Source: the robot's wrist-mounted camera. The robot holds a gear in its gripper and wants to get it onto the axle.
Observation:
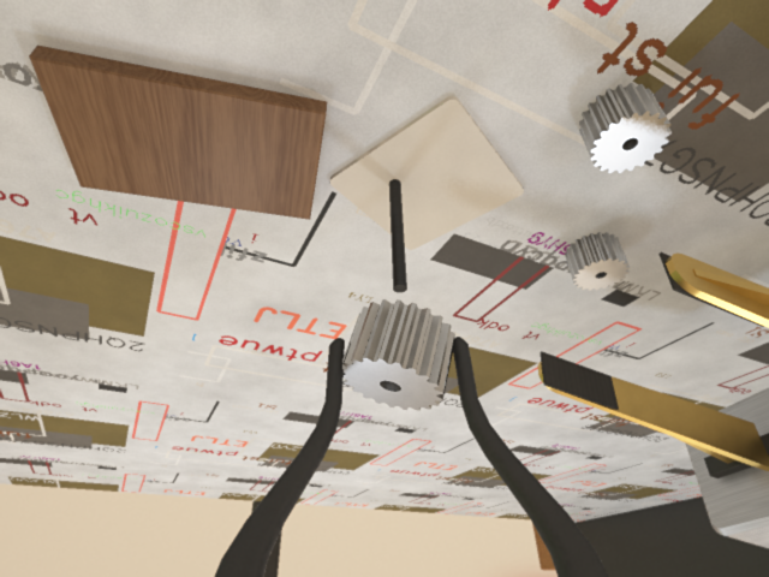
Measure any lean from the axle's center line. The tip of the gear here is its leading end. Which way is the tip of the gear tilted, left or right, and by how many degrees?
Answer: Right, 16 degrees

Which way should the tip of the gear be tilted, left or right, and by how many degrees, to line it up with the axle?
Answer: Left, 16 degrees

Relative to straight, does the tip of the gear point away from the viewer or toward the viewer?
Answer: away

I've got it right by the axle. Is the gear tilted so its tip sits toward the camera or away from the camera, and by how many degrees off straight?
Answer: Tip away from the camera, 2°

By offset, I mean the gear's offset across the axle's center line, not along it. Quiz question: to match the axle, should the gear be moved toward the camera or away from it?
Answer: Away from it

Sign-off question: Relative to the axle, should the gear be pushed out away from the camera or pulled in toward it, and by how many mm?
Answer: Out away from the camera, 28.7 mm

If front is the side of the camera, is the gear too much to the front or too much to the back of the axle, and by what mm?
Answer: Too much to the front, 28.7 mm.

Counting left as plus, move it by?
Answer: 1.2 mm

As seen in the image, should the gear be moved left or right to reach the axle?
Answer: Left

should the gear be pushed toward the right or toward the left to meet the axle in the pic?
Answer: toward the left
